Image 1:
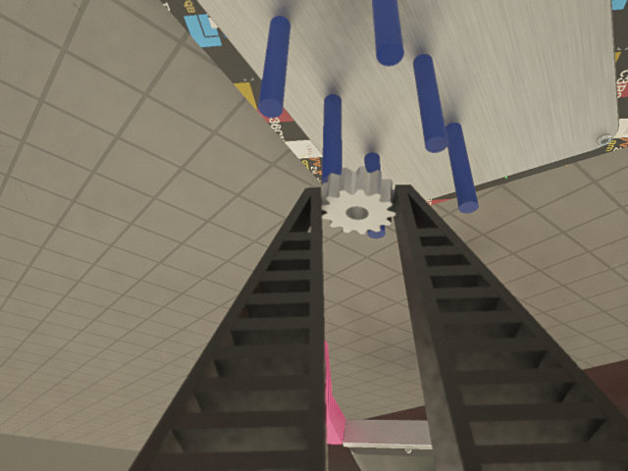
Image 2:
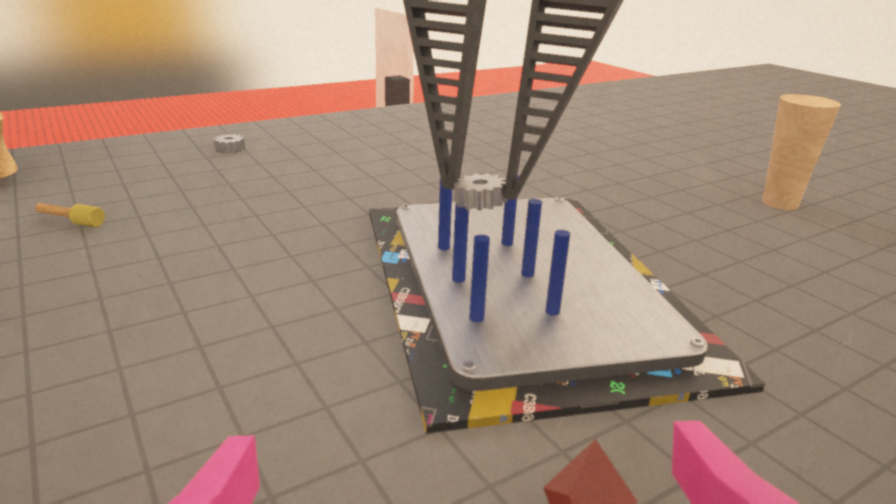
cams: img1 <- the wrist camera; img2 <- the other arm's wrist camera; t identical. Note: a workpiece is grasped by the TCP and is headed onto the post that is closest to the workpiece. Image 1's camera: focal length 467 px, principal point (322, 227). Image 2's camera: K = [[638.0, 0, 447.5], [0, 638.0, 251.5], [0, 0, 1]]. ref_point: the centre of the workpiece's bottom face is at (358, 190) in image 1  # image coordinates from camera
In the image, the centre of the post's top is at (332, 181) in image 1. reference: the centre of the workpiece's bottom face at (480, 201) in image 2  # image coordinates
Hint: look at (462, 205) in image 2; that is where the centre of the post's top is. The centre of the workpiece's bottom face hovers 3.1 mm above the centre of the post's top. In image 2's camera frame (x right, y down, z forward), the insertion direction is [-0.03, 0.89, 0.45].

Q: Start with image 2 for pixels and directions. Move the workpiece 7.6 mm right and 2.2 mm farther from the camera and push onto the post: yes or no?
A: No. That move goes the wrong way. Tilt the workpiece's back end 5° right, pivoting on its leading end. Move the workpiece 7.6 mm left and 2.2 mm farther from the camera. Then push it straight on.
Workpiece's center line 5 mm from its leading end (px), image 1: (357, 203)
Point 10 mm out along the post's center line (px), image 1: (332, 208)
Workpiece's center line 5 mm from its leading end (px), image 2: (480, 189)
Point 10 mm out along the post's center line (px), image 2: (463, 182)
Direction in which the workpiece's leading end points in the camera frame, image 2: [0.05, 0.90, 0.43]
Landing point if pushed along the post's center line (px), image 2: (480, 208)
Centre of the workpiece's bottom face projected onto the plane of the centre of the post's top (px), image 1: (358, 182)
